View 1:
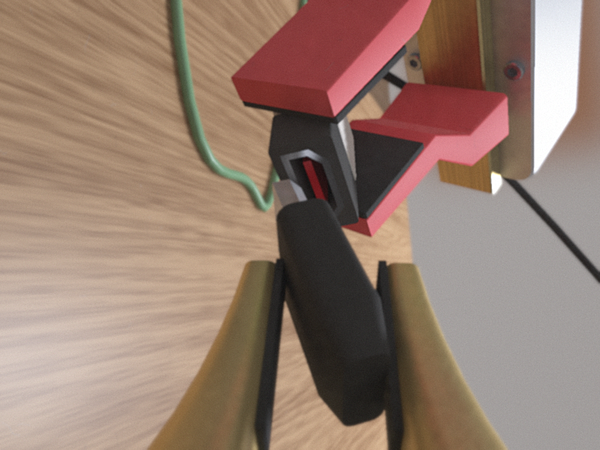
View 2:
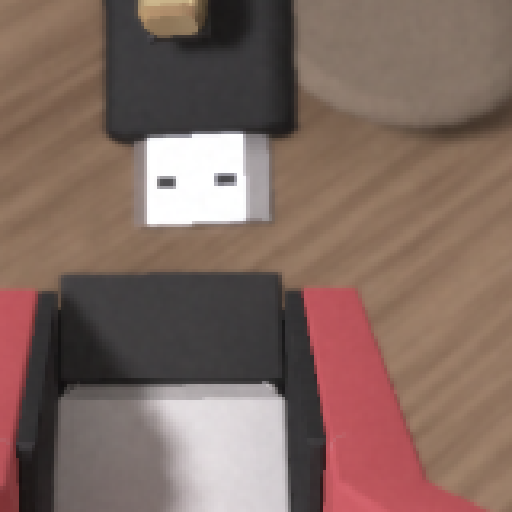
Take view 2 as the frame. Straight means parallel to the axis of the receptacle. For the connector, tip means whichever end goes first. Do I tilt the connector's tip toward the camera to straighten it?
Yes.
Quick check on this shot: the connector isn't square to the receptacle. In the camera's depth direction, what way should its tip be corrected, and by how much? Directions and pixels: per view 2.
Toward the camera, 18.7°
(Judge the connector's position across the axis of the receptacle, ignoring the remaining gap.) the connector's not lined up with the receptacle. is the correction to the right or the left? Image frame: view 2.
to the left
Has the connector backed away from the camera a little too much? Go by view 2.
Yes
